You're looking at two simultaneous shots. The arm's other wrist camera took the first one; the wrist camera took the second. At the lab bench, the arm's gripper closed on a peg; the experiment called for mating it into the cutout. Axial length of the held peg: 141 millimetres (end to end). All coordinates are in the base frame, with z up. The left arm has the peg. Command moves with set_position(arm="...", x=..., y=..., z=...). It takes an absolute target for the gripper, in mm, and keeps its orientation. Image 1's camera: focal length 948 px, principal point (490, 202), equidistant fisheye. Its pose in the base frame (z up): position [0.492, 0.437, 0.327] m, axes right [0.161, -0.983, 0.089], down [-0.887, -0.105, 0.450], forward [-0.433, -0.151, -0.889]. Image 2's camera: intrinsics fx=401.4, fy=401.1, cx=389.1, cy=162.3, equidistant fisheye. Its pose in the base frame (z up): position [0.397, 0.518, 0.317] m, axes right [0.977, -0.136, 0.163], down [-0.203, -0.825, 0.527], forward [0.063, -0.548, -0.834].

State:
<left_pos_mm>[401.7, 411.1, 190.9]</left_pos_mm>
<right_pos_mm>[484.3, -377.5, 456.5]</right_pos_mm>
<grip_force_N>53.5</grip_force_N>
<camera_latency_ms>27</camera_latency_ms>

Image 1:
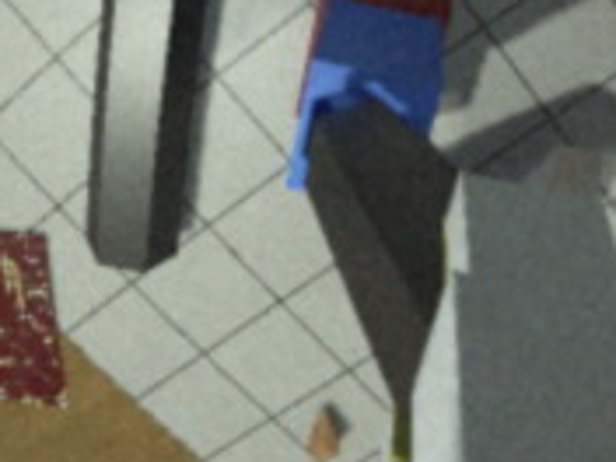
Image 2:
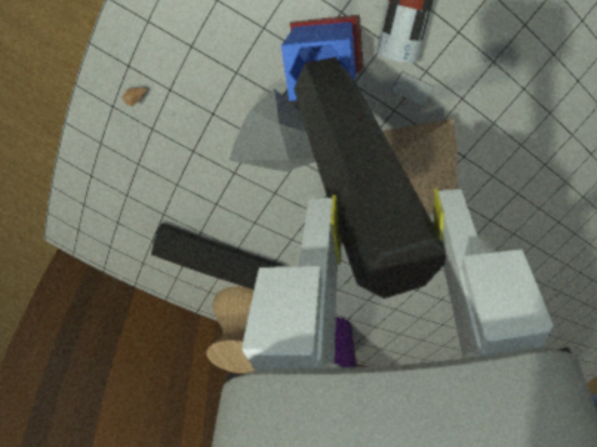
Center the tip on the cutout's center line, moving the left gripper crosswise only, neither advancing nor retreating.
set_position(arm="left", x=397.0, y=412.2, z=190.4)
